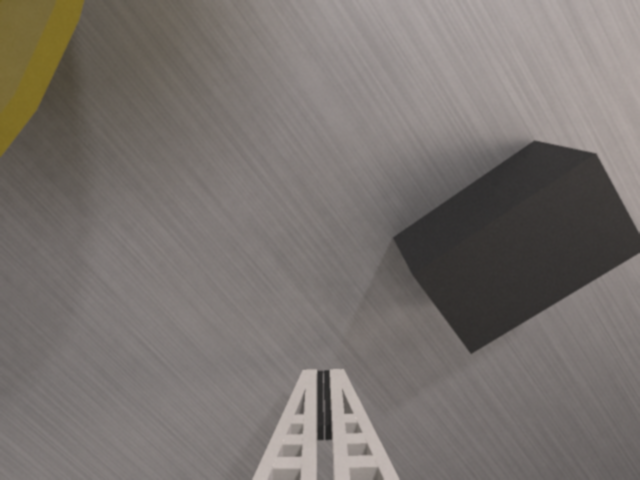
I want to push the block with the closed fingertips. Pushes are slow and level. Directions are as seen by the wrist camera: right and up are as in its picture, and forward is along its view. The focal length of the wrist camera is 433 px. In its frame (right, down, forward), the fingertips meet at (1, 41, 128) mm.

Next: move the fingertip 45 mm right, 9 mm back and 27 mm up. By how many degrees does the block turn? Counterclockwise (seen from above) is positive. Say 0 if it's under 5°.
27
